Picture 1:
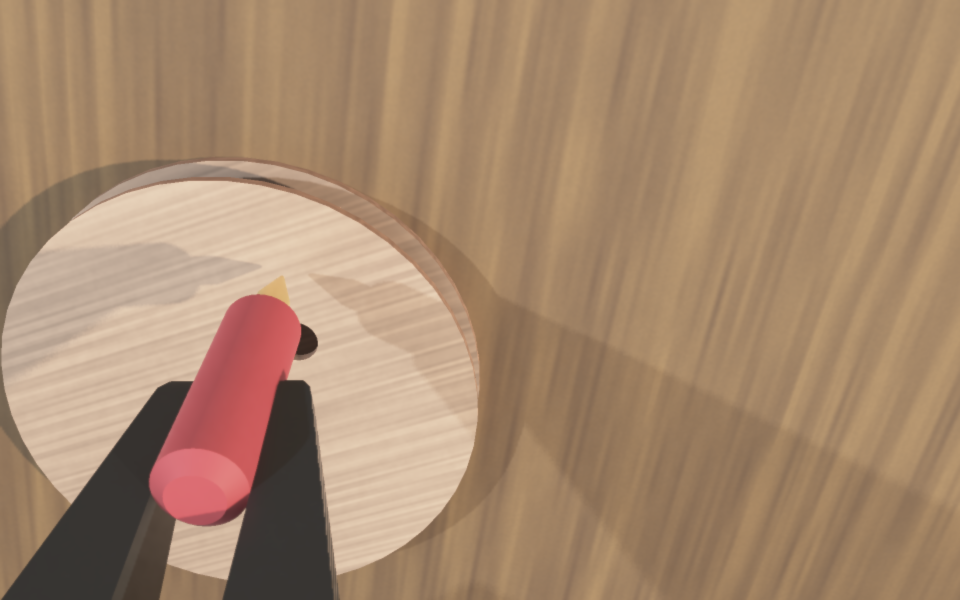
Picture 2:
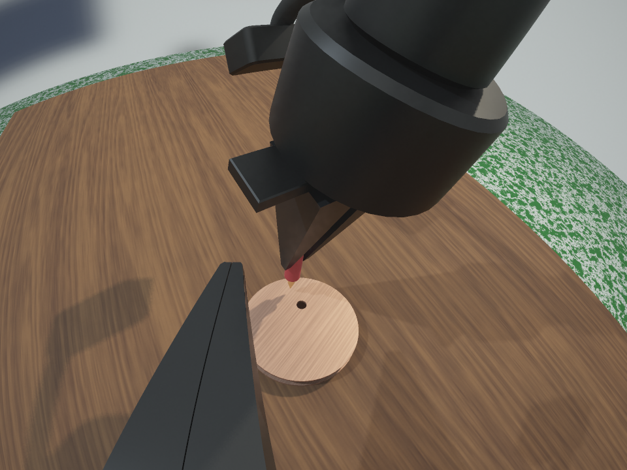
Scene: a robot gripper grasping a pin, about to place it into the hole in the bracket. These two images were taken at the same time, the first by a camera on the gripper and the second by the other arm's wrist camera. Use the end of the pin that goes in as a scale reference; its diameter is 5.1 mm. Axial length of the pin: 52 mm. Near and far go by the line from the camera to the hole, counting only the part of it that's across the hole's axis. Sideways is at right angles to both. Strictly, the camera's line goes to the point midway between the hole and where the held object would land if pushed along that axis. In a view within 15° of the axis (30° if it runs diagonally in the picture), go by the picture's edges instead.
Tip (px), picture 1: (281, 277)
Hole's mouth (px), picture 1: (296, 341)
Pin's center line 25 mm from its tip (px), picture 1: (247, 365)
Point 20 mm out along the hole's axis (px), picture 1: (268, 409)
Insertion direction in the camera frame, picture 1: [0.03, -0.46, 0.89]
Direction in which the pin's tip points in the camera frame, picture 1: [0.00, -0.48, 0.88]
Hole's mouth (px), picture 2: (301, 304)
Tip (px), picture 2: (290, 287)
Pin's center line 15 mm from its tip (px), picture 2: (292, 275)
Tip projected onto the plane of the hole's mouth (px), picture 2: (290, 291)
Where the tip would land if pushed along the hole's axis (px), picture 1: (288, 265)
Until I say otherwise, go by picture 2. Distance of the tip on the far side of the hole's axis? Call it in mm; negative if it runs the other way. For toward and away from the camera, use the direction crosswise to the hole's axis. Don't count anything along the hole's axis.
10.5
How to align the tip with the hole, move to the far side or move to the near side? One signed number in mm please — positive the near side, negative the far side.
10.5
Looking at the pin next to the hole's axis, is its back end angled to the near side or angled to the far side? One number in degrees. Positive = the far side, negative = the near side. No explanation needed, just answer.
0
